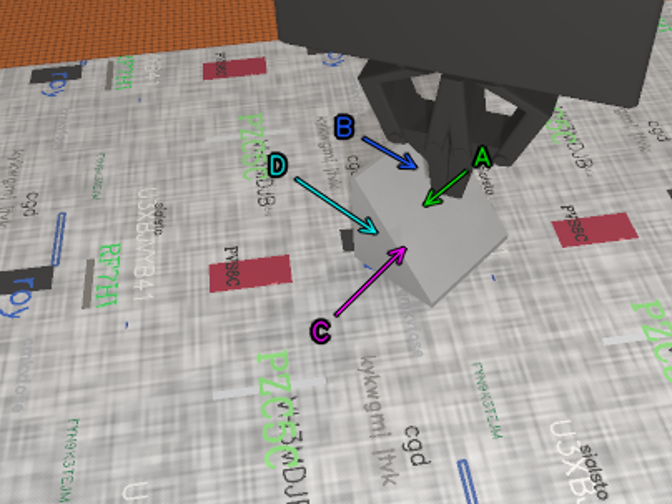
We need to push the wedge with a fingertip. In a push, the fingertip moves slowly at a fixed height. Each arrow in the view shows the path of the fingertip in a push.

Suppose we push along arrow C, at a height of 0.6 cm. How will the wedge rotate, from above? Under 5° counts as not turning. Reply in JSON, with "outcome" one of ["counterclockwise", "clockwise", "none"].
{"outcome": "none"}
